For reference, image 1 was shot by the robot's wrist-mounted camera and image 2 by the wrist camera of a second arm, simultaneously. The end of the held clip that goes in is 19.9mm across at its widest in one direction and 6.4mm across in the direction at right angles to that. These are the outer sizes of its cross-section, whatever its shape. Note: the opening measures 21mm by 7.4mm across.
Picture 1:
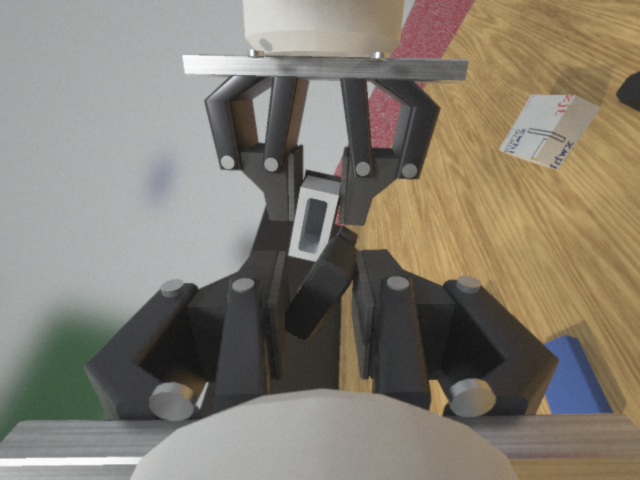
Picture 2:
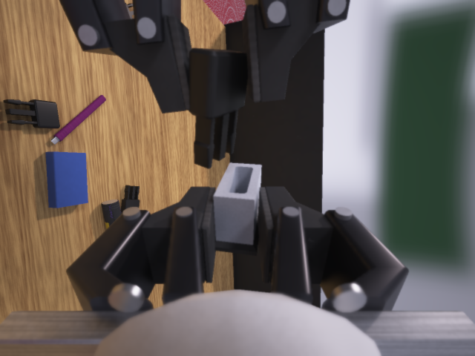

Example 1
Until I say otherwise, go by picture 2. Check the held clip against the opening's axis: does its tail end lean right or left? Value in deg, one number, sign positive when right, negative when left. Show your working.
Tip at (215, 157)
30 mm back along its center line: (221, 72)
If it were straight, that would be at (210, 70)
The difference has a component of 11.3 px right
At about 3.16 px/mm, that's 11.3 / 3.16 = 3.6 mm
Its tail end leans asin(3.6 / 30) = 7° that way, so its tip points left
Answer: +7
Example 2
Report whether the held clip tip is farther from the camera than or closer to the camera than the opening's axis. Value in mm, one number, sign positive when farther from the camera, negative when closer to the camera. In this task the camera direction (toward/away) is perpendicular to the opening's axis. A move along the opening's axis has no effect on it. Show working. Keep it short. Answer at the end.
Picture 2: tip at (215, 157), opening at (240, 178)
Picture 1: tip at (337, 250), opening at (312, 226)
Let g be the gap along the axis, d the offset away from picture 2's camera, and s the offset to the right in picture 2
s ≈ -9.3 mm
In picture 2 it looks 7.9 mm out along the axis: 0.89 g + 0.46 d + 0.03 s = 7.9
In picture 1 it looks 5.0 mm out along the axis: 0.38 g + 0.88 d + 0.3 s = 5.0
Solving: g = 5.9 mm, d = 6.3 mm
Answer: +6.3
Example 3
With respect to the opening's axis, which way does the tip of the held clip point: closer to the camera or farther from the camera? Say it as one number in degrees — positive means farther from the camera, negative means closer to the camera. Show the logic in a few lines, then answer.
If it were straight, the held clip would be seen about 68° from end-on
It's seen about 64° from end-on
Its tail end leans 68 - 64 = 4° closer to the camera, so its tip points farther from the camera
Answer: +4
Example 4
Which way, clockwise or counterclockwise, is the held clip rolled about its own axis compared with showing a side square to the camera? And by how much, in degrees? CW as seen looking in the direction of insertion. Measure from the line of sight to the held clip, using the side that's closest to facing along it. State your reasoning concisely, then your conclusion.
Across its tip, its midline runs from (208, 155) to (222, 160)
Square to the camera, that would run from (206, 157) to (223, 158)
So it's rolled about 31° clockwise
Answer: 31° clockwise
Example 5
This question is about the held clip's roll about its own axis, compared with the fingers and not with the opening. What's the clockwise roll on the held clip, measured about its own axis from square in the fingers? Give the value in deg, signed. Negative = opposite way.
+30
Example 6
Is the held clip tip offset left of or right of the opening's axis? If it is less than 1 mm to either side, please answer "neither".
Left
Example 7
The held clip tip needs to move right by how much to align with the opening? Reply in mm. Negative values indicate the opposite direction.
+9.3
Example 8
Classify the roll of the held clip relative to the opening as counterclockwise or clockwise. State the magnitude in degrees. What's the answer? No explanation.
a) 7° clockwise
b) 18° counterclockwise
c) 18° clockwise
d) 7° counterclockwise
c
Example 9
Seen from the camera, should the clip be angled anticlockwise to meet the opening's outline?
Yes
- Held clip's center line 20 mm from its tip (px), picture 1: (325, 275)
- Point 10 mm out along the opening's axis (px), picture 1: (308, 237)
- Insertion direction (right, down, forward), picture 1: [0.10, -0.40, 0.91]
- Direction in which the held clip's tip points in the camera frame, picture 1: [0.22, -0.34, 0.91]
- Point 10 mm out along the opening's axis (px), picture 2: (240, 153)
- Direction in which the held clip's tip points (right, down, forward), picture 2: [-0.12, 0.86, 0.50]
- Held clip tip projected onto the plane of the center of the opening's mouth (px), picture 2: (215, 171)
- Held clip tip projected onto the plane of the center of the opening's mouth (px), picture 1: (338, 243)
